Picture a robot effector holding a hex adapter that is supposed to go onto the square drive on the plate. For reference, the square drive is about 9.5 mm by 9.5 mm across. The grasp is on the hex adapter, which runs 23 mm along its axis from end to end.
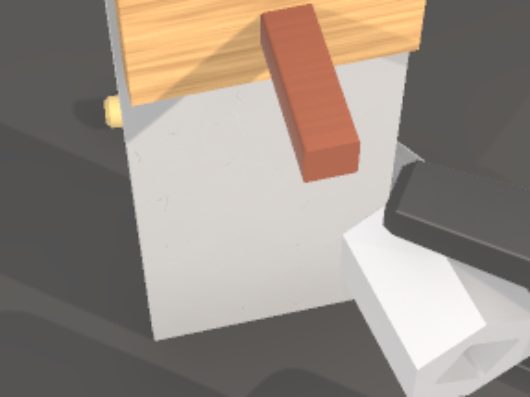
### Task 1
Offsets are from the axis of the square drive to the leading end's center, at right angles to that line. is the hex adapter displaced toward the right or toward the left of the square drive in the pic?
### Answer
toward the right
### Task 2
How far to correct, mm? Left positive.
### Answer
7 mm
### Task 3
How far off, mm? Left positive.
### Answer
-7 mm
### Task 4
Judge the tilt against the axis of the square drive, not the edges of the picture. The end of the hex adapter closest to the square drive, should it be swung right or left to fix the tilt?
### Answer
It should be swung right.
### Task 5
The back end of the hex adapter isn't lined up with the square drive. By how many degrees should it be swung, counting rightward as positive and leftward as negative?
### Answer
-10°
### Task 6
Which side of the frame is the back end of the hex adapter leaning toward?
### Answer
Right
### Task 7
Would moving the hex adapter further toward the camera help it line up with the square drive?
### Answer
No
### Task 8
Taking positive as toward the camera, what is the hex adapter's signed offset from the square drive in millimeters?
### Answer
+13 mm
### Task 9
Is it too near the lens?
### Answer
Yes
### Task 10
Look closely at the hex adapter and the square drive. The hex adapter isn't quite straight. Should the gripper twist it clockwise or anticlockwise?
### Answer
anticlockwise
